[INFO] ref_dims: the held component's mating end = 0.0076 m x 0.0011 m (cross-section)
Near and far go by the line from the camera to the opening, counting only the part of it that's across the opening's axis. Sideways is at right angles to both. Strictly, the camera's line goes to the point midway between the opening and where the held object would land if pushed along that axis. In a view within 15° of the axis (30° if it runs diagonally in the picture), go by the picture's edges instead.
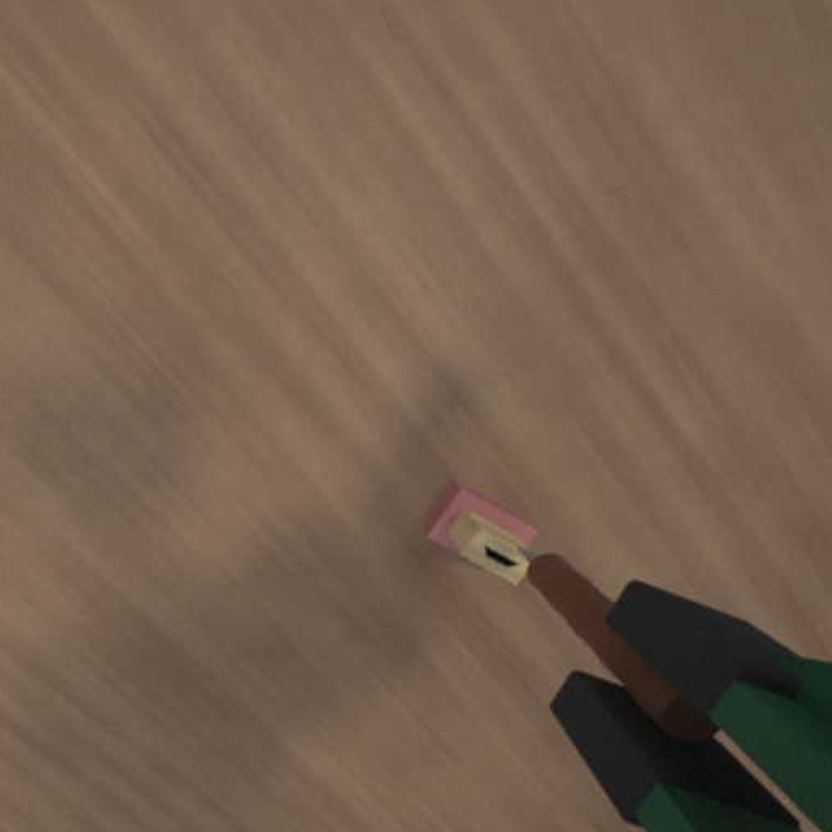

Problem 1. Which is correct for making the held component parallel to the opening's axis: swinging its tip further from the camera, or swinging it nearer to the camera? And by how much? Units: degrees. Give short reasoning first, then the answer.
If it were straight, the held component would be seen about 36° from end-on
It's seen about 36° from end-on
Its rear end leans 36 - 36 = 0°
So: 0 degrees
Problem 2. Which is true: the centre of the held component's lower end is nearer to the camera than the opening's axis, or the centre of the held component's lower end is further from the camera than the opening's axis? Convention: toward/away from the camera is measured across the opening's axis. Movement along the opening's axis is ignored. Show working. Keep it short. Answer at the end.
Tip at (530, 554), opening at (499, 558)
Gap along the axis ≈ 7.6 mm
Pushed straight in, it lands at (516, 537)
Its miss has a component of 9.0 px nearer to the camera
Scale that way ≈ 3.99 px/mm
Offset = 9.0 / 3.99 = 2.3 mm
So: Nearer
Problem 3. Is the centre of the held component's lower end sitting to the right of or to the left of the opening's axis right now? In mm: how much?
5.7 mm right
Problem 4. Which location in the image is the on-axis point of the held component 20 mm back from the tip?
(584, 608)
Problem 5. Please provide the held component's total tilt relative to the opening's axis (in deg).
3
